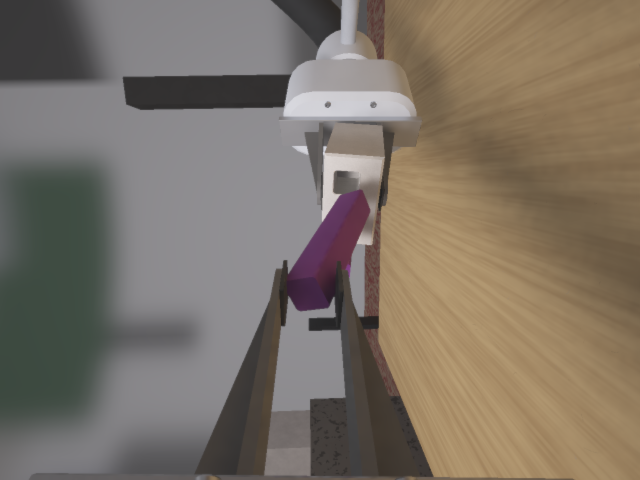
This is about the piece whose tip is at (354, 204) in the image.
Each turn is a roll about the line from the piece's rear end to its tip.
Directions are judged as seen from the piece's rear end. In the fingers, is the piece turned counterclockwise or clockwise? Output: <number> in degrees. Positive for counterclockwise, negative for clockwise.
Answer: 27.1
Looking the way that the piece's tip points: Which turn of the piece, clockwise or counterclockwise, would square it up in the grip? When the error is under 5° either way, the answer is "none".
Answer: Clockwise
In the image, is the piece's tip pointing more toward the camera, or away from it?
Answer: Away
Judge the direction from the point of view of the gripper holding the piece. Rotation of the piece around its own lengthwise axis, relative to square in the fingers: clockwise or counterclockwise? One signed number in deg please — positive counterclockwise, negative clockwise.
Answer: 27.1
